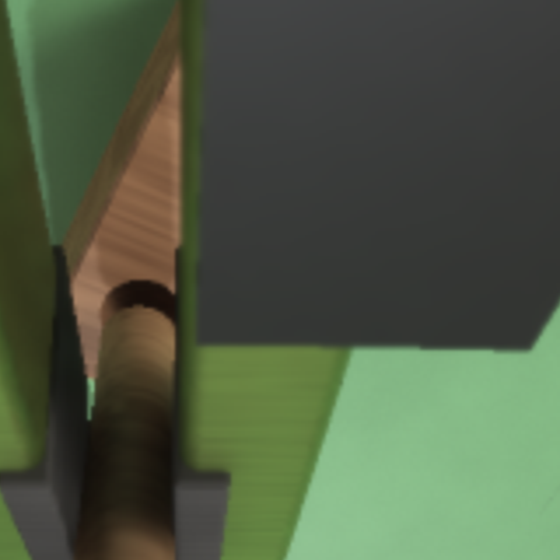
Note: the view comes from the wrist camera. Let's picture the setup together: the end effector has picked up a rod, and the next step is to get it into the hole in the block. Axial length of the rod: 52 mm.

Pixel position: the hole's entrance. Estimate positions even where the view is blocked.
(141, 316)

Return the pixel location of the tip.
(139, 340)

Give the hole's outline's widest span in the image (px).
83

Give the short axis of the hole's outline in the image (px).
72

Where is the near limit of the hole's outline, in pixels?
(144, 279)

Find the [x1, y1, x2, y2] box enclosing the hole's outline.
[99, 279, 183, 351]

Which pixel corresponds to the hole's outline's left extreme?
(100, 313)

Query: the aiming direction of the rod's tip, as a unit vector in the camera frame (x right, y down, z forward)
[-0.01, -0.61, 0.79]

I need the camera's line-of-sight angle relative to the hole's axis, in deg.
30.0

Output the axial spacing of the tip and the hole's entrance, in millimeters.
5.9

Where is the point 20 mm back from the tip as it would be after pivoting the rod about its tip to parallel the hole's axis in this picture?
(133, 423)

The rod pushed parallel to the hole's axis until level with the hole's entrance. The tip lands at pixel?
(140, 319)

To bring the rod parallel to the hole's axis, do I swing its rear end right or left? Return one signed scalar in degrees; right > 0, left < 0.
0.0

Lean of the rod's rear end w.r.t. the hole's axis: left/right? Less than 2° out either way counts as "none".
none

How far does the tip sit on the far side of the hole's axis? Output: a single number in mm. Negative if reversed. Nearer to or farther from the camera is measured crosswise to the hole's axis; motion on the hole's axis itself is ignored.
0.5
